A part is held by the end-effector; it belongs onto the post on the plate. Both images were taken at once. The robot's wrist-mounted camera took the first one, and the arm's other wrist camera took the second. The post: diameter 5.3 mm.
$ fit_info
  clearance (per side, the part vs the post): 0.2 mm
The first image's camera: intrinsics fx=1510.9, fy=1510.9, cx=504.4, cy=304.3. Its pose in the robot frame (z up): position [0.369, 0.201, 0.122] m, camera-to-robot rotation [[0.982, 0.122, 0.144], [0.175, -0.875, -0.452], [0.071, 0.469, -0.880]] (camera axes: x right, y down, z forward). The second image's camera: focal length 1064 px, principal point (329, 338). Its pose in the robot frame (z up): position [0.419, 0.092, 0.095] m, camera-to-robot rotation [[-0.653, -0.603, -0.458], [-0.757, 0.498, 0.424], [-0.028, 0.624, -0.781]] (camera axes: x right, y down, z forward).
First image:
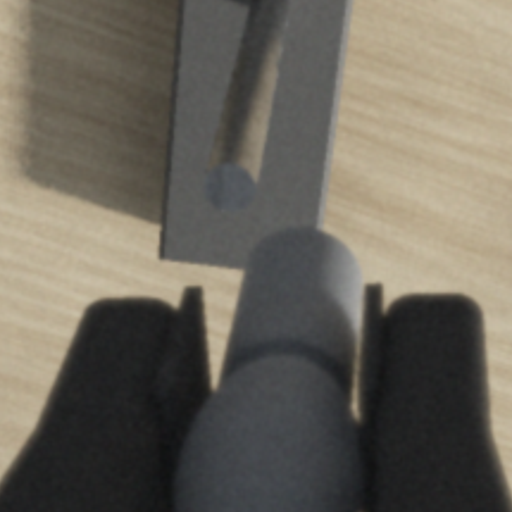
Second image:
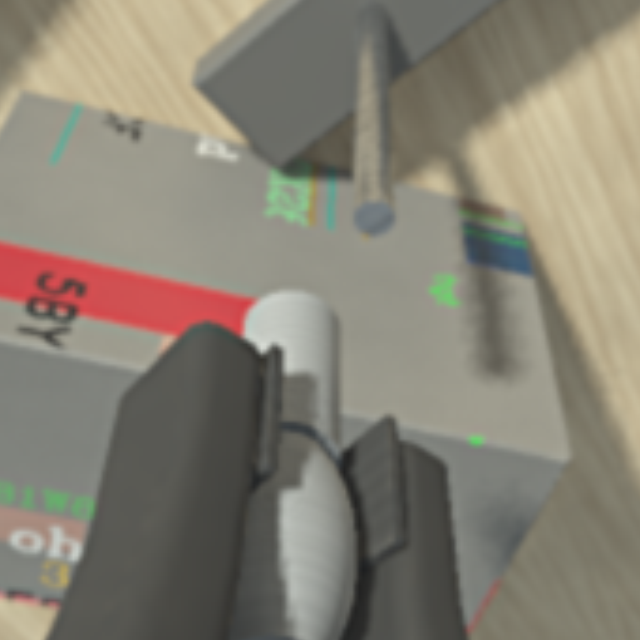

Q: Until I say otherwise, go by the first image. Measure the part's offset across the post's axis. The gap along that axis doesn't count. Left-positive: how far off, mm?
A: -8.0 mm
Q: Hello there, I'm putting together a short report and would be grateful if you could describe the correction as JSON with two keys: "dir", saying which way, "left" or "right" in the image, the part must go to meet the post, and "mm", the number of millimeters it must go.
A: {"dir": "left", "mm": 8.0}
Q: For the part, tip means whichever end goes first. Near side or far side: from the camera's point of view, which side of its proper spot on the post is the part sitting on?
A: Near side
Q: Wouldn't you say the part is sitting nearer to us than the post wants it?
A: Yes
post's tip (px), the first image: (229, 187)
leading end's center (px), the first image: (303, 279)
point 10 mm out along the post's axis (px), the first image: (220, 229)
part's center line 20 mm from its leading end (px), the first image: (284, 403)
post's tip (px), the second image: (374, 218)
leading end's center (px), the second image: (292, 327)
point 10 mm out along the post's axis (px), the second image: (374, 263)
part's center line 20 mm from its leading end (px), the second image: (285, 466)
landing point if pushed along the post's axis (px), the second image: (304, 195)
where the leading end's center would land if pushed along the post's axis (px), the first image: (315, 158)
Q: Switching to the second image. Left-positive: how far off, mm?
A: 8.8 mm
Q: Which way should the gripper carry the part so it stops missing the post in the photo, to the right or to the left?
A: It should carry it to the right.
